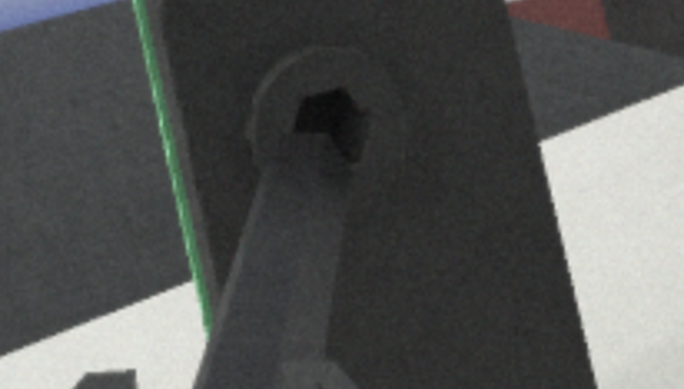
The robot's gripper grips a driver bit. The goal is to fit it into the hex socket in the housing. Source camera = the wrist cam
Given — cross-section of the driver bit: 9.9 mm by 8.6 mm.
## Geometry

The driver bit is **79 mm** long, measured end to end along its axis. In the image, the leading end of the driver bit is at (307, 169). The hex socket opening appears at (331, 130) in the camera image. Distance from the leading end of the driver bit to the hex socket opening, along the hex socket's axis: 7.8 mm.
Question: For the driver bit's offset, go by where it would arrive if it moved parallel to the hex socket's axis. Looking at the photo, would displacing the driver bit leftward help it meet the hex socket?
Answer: No
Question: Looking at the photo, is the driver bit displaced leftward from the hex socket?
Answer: Yes
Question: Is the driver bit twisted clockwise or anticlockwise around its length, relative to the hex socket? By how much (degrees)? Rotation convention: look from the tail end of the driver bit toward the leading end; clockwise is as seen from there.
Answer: 9.9° clockwise
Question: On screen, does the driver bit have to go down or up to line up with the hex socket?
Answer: Up
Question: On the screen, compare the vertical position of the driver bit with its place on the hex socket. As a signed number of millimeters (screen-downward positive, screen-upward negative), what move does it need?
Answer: -3 mm
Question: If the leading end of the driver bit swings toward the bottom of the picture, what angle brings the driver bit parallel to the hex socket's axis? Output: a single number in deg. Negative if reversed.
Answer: 6.0
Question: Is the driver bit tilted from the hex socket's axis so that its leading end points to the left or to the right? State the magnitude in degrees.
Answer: 17.4° right
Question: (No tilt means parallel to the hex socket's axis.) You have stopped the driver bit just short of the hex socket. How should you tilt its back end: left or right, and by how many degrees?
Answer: Right, 17.4°
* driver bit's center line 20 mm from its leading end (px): (291, 237)
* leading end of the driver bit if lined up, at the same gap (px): (348, 144)
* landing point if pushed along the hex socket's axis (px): (292, 154)
